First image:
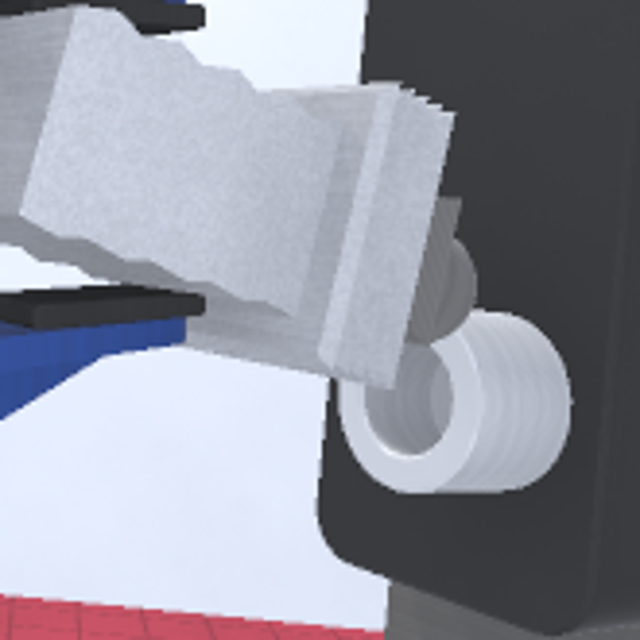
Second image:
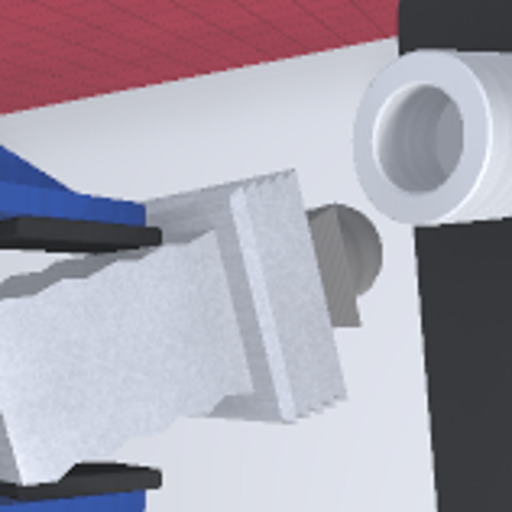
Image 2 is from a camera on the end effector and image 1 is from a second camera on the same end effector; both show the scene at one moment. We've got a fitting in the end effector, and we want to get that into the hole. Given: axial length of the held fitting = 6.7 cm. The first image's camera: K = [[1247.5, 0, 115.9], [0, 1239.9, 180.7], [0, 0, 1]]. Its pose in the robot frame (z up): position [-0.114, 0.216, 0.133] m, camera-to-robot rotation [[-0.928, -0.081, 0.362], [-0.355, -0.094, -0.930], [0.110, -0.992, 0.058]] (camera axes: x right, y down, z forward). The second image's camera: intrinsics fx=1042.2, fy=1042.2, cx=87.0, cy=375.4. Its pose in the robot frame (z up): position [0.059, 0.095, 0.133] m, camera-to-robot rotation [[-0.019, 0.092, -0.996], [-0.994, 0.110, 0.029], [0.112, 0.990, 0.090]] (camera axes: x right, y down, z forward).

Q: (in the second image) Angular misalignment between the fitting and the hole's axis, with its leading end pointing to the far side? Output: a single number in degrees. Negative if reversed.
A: 0

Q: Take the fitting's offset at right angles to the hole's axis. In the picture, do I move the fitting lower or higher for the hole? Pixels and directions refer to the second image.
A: Move it higher in the picture.

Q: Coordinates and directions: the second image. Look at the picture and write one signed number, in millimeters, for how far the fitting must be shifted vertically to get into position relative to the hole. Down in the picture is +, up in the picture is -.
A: -14.7 mm

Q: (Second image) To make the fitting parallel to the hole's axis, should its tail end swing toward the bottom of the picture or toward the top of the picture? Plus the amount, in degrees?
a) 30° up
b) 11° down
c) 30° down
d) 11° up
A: d

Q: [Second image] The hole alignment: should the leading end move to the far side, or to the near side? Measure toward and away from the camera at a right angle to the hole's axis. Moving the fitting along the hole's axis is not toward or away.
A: near side

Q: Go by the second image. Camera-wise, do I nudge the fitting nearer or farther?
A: nearer
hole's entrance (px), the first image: (404, 397)
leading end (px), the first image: (435, 292)
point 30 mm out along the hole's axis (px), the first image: (227, 390)
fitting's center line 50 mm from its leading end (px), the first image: (120, 167)
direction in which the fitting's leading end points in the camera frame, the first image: [0.77, 0.30, 0.56]
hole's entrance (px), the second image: (415, 139)
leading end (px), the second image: (349, 247)
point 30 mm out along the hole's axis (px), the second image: (258, 144)
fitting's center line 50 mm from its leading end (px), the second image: (71, 353)
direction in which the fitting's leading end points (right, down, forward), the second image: [0.81, -0.32, 0.49]
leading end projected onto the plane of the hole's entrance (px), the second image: (377, 244)
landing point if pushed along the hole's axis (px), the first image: (467, 295)

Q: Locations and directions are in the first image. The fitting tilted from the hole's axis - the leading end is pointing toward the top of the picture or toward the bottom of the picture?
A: down

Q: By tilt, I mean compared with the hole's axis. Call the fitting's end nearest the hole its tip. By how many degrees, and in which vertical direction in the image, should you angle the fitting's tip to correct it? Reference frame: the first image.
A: 10° up
